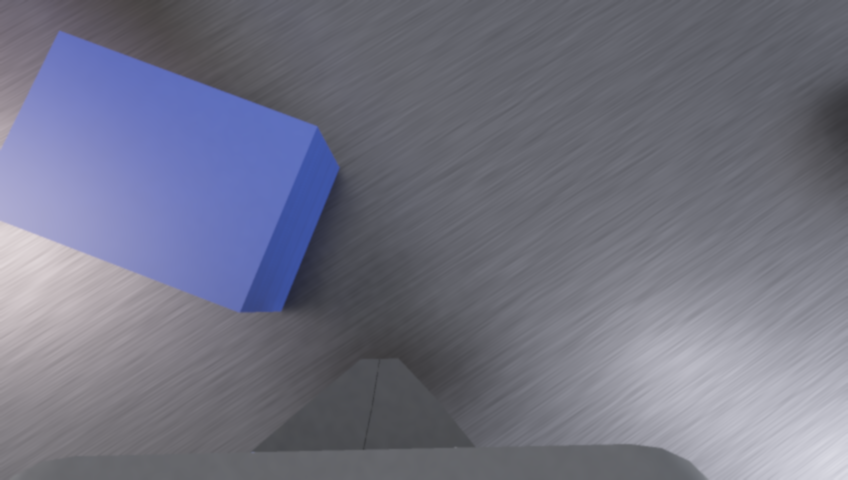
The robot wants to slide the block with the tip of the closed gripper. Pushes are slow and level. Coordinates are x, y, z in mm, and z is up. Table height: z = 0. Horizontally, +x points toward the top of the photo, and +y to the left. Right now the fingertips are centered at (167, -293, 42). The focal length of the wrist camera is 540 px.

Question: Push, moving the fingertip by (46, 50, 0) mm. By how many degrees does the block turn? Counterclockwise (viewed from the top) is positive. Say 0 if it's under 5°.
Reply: 0
